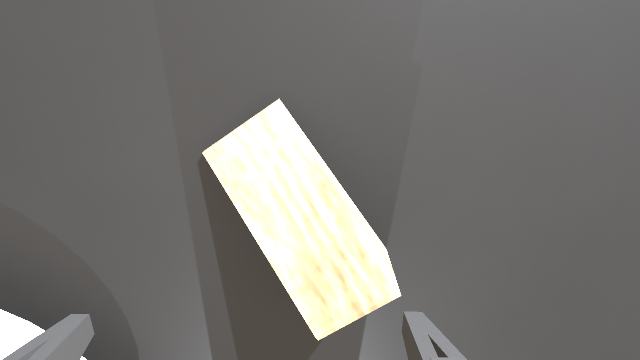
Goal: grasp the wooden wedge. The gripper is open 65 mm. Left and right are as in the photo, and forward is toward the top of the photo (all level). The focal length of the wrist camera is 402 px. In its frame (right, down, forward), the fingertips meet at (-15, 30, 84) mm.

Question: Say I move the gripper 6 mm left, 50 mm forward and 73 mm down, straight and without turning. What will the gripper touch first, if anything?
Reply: Nothing

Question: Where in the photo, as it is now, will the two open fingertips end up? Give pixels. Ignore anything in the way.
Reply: (156, 50) and (351, 50)

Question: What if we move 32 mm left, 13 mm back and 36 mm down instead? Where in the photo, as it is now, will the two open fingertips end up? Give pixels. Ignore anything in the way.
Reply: (56, 274) and (271, 272)
